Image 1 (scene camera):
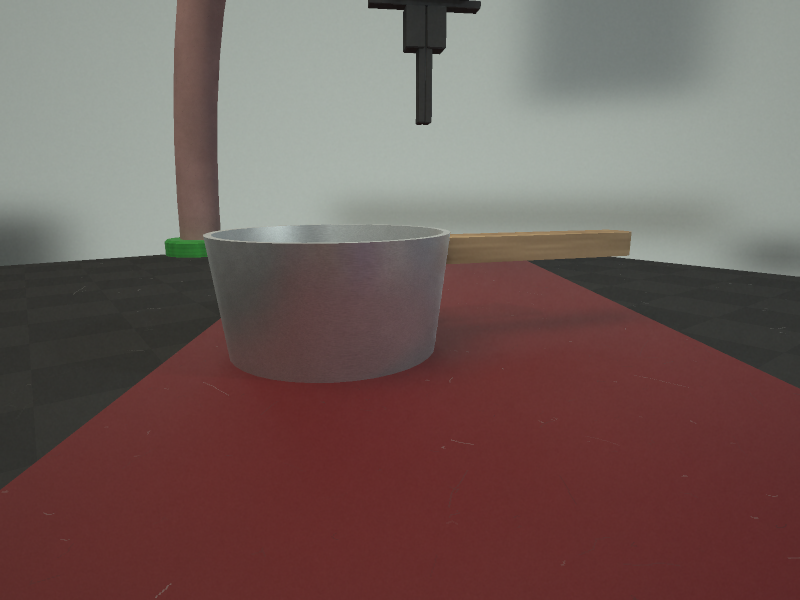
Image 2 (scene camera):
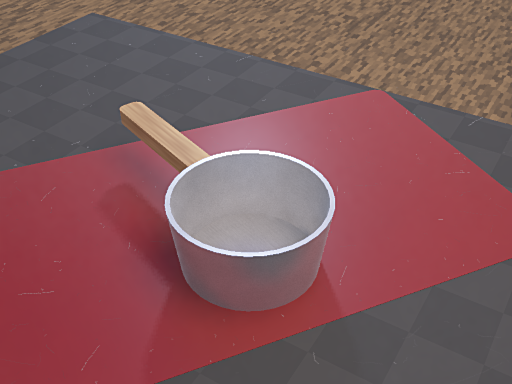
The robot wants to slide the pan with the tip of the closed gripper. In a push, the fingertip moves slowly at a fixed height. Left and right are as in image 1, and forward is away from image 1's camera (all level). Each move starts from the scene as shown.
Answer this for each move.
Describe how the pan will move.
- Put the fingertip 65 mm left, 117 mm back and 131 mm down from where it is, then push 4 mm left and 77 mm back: It slides, and turns counterclockwise by about 20° (seen from above).
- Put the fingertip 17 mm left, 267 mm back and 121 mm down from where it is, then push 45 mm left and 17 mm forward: It slides, and turns clockwise by about 25° (seen from above).
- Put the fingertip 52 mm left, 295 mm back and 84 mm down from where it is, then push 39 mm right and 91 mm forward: It slides, and turns counterclockwise by about 30° (seen from above).
